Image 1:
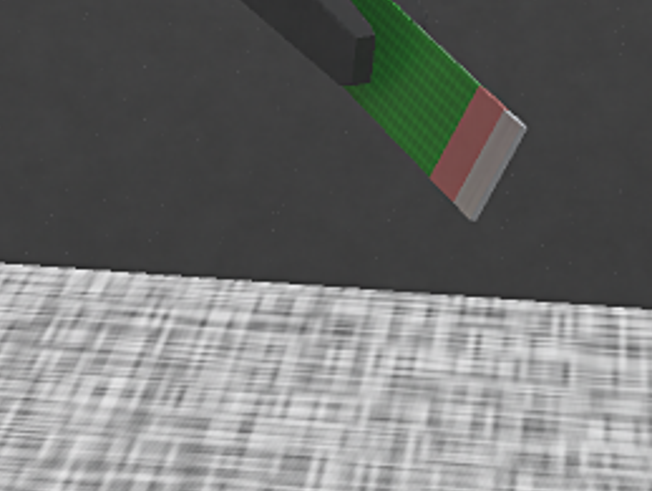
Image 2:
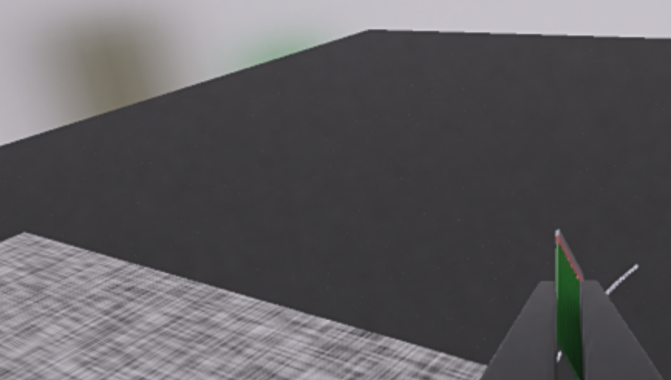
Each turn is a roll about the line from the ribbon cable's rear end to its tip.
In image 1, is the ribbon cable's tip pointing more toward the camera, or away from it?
toward
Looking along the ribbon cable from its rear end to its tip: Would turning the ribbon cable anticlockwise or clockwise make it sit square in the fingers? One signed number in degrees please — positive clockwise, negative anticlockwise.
26
